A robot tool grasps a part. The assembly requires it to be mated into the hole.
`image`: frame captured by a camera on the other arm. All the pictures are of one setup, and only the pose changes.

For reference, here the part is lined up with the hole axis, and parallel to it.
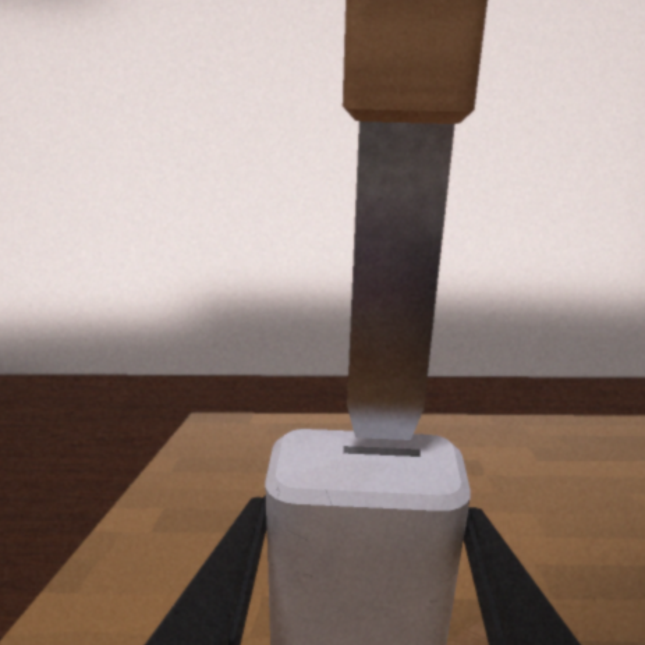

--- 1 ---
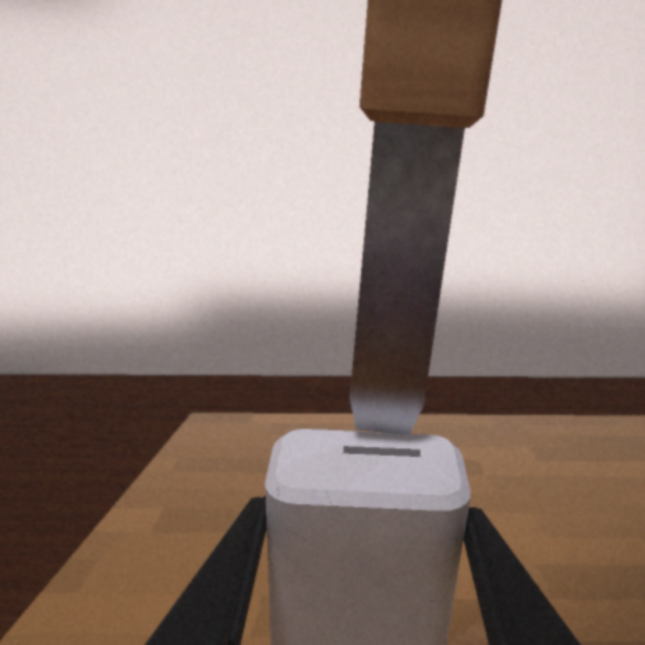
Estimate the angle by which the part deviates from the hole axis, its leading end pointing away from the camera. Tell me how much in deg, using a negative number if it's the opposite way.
-2.3
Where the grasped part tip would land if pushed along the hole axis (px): [382, 440]

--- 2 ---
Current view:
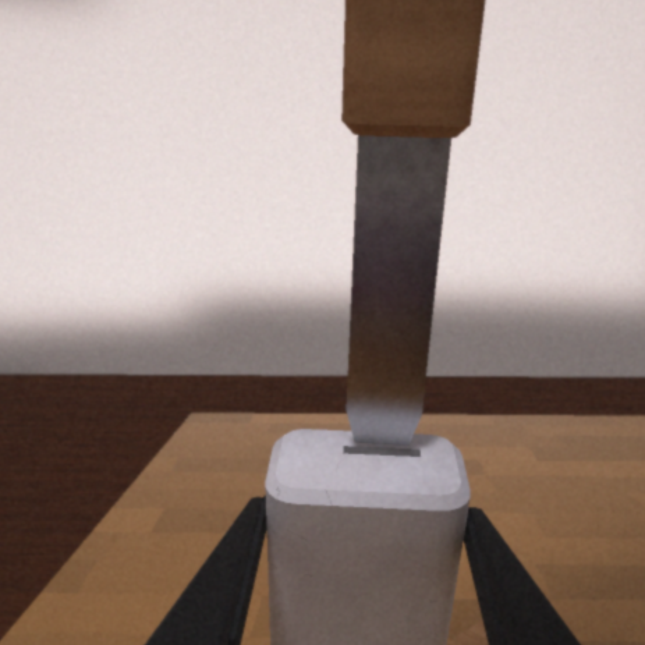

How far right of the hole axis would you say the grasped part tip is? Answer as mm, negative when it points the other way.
-0.2

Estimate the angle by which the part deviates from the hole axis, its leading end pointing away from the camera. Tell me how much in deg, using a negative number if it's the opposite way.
0.0
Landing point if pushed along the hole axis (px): [381, 447]

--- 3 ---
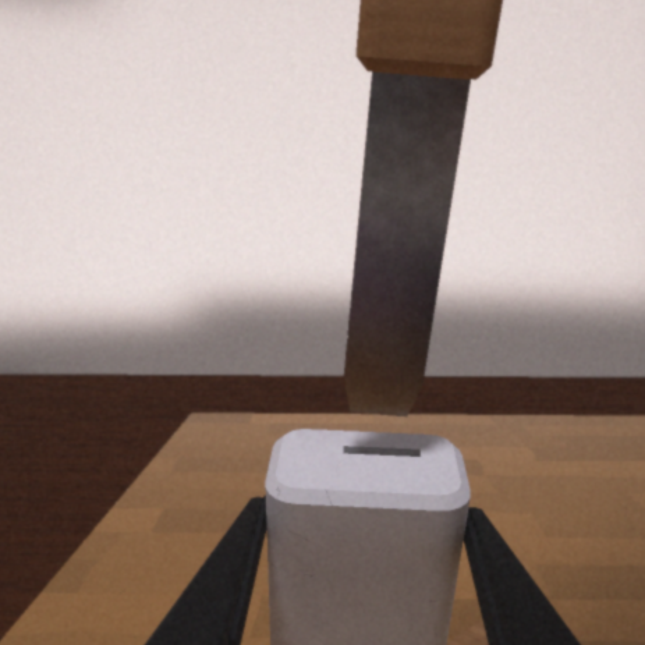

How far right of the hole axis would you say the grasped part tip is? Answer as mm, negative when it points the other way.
-1.2

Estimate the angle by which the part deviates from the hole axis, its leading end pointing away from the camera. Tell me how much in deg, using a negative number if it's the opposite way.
-1.6
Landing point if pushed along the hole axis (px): [375, 455]

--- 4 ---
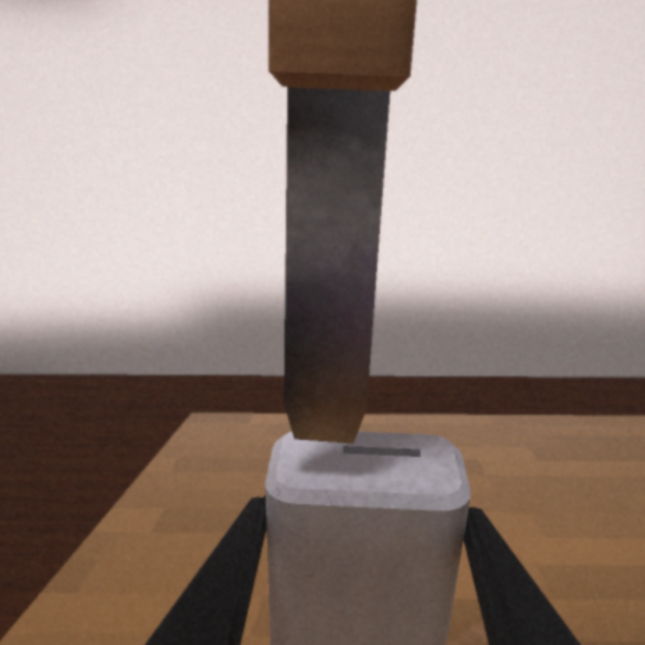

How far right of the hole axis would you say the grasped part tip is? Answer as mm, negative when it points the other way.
-11.9

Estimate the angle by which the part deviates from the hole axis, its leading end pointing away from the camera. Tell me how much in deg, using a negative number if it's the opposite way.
-2.9
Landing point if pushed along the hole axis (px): [323, 476]

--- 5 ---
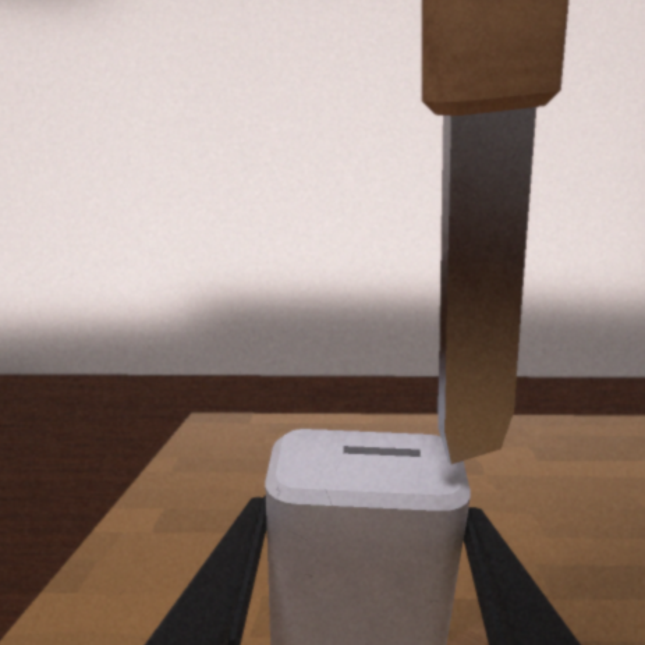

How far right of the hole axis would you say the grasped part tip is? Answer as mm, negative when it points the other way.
18.7

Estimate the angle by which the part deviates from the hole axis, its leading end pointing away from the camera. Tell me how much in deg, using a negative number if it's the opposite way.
-1.5
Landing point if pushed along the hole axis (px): [470, 481]

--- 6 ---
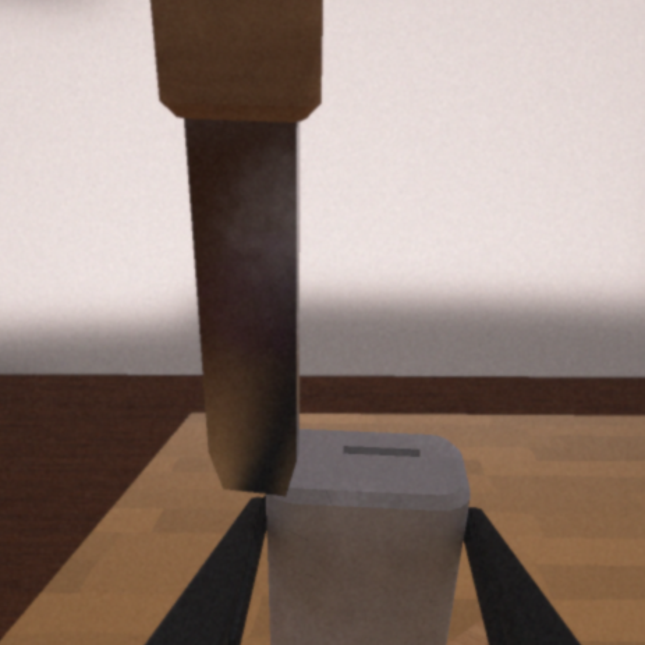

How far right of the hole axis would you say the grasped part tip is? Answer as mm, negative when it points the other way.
-24.5

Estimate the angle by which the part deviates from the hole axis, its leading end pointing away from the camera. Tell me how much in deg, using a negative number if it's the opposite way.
-1.1
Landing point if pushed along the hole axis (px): [256, 516]
